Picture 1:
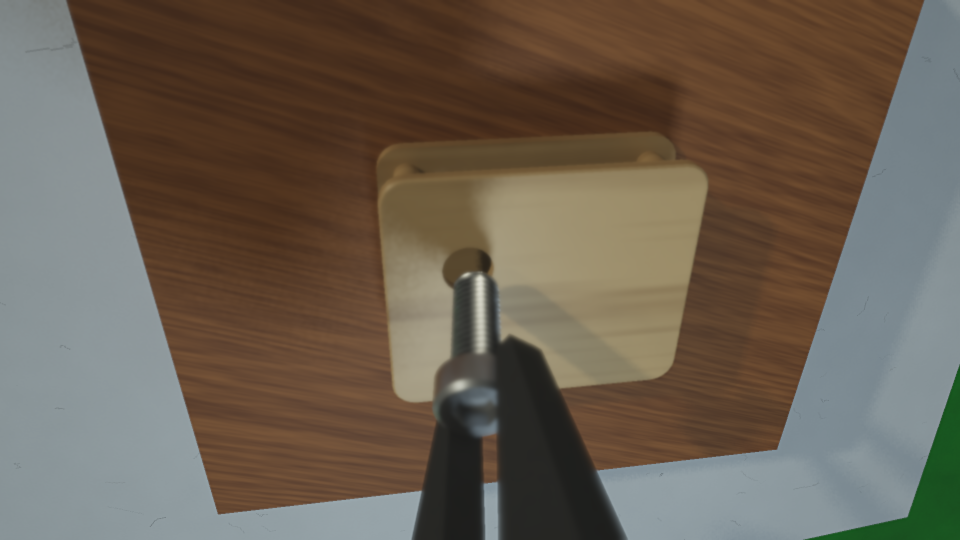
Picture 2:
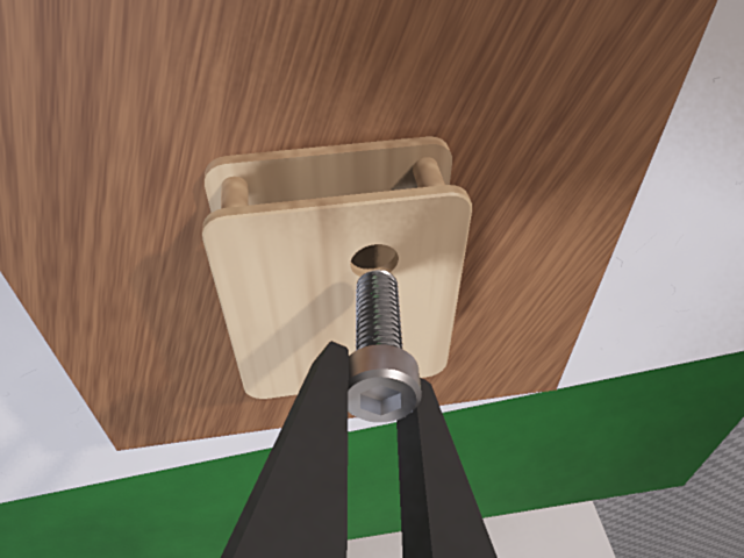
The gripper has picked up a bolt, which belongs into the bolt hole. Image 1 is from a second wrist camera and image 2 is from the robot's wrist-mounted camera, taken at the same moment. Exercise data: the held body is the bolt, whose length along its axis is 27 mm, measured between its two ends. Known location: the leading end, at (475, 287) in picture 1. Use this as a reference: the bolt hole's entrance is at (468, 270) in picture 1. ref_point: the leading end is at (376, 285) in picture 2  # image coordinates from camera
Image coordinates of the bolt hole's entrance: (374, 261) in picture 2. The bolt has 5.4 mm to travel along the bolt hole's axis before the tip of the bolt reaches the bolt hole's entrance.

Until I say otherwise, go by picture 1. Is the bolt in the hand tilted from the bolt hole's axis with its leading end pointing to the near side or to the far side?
Near side
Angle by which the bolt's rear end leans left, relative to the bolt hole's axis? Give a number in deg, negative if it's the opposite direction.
10
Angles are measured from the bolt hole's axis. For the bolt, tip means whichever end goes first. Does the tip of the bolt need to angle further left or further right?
Further left
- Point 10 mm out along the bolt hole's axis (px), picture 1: (476, 300)
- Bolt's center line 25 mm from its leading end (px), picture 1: (476, 401)
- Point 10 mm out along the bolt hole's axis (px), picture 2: (383, 301)
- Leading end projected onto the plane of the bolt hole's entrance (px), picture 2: (372, 264)
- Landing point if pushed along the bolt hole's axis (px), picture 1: (471, 272)
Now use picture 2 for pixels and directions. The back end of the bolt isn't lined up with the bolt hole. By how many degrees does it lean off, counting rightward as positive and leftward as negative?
-7°
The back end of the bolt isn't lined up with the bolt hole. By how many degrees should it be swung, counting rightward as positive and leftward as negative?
+7°
